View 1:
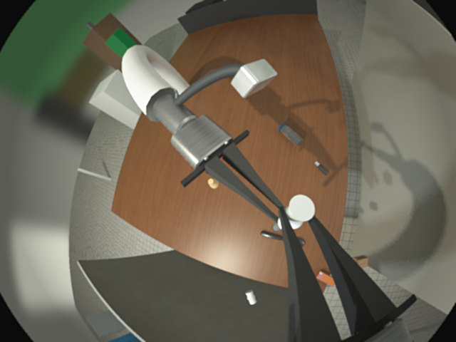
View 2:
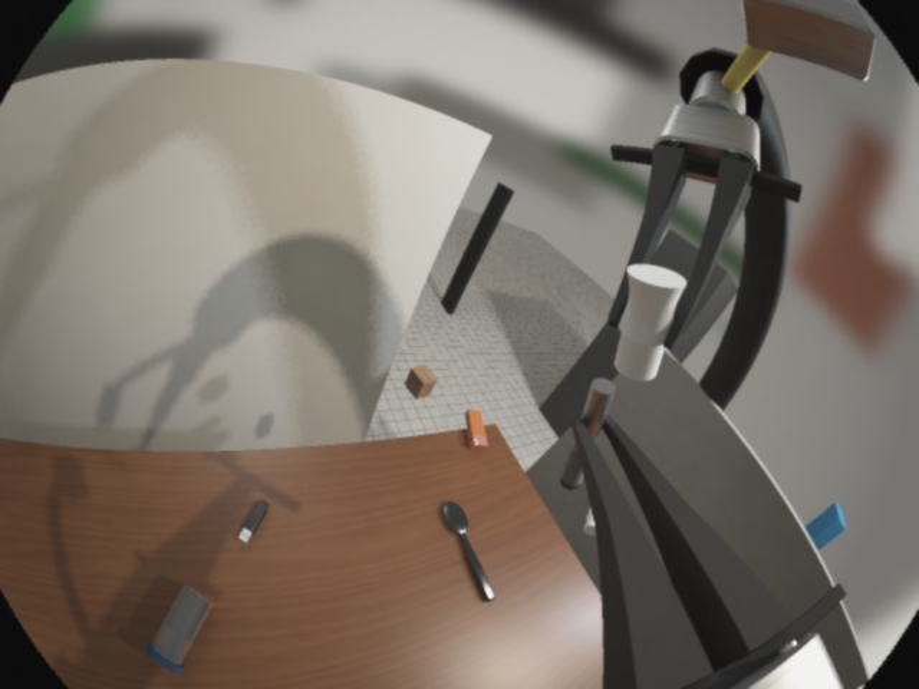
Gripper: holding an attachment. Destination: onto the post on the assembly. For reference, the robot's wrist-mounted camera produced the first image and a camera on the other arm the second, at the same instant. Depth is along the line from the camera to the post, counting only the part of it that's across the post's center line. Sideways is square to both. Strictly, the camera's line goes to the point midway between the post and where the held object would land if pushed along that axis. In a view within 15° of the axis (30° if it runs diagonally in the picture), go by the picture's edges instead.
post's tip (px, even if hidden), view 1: [290, 213]
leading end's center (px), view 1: [286, 222]
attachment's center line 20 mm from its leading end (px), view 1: [293, 216]
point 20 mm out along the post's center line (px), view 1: [297, 207]
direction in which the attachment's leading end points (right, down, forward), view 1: [-0.01, 0.56, 0.83]
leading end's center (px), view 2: [635, 367]
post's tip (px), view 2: [603, 385]
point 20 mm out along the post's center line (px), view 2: [615, 343]
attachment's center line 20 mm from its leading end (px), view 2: [646, 324]
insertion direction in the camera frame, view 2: [0.01, 0.84, 0.54]
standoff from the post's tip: 7 mm
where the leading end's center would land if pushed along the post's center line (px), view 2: [630, 381]
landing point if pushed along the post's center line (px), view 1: [284, 224]

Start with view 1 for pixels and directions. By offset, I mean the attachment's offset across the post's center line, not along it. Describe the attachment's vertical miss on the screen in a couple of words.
Too far down

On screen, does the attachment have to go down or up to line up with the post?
Up

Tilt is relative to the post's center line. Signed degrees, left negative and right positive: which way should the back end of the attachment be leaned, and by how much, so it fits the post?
-1.6°

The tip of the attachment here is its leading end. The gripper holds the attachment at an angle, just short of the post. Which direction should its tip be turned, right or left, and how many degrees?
Right, 1.6 degrees

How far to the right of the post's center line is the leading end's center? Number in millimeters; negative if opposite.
-8

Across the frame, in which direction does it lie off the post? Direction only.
left
